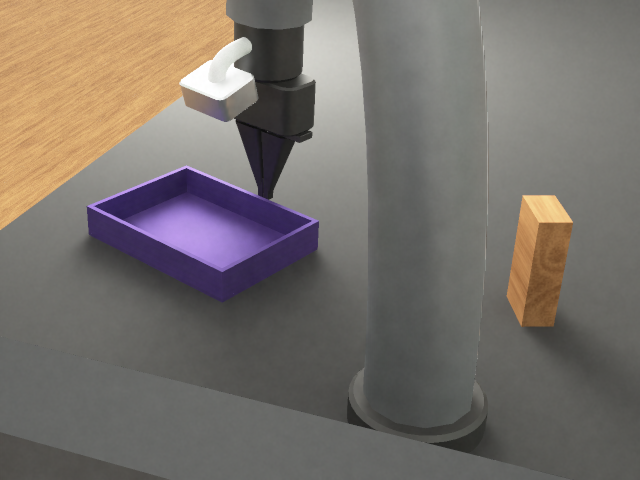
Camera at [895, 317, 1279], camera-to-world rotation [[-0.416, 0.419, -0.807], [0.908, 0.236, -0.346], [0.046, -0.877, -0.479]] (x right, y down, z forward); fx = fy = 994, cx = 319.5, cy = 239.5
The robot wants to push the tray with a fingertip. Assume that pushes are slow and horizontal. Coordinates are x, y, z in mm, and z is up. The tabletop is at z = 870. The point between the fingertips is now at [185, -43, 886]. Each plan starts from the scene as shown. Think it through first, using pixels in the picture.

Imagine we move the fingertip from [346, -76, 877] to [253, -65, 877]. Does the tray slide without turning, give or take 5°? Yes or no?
Center of mass: [202, 233]
Path: [131, 277] to [204, 231]
Looking along the push, its line passes 2 mm left of the center of mass.
That leaves almost no lever to turn it.
Answer: Yes

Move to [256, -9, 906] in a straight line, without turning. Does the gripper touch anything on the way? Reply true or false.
Path of the gripper's tip: [265, 196] to [262, 217]
Height above the table: 16 mm to 36 mm
After 21 mm, a finger hits the tray at [267, 199].
Answer: true

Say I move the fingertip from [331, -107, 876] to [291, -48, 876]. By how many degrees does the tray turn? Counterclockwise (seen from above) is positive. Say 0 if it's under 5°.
Center of mass: [202, 233]
Path: [109, 260] to [198, 256]
Looking along the push, its line passes 35 mm right of the center of mass.
Pushing on the right turns it counterclockwise.
Answer: 18

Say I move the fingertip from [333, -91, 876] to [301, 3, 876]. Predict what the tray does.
Center of mass: [202, 233]
Path: [125, 266] to [249, 277]
Looking along the push, its line passes 62 mm right of the center of mass.
Pushing on the right turns it counterclockwise.
Answer: It slides, and turns counterclockwise by about 20° (seen from above).

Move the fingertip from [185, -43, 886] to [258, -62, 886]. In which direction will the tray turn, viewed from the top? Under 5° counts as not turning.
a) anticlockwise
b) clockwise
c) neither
Center of mass: [202, 233]
Path: [265, 196] to [205, 225]
Looking along the push, its line passes 1 mm left of the center of mass.
That leaves almost no lever to turn it.
Answer: c

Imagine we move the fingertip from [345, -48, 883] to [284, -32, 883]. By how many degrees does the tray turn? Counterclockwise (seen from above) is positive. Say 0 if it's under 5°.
Center of mass: [202, 233]
Path: [162, 279] to [220, 249]
Looking along the push, its line passes 37 mm right of the center of mass.
Pushing on the right turns it counterclockwise.
Answer: 17

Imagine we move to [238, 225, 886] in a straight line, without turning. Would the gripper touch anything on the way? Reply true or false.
Path of the gripper's tip: [265, 196] to [548, 302]
Height above the table: 16 mm to 16 mm
After 197 mm, the body of the gripper hits the tall wooden block at [526, 201].
Answer: true

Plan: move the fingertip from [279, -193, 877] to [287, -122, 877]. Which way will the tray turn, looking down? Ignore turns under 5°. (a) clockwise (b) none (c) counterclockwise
Center of mass: [202, 233]
Path: [62, 210] to [125, 232]
Looking along the push, its line passes 34 mm right of the center of mass.
Pushing on the right turns it counterclockwise.
Answer: c
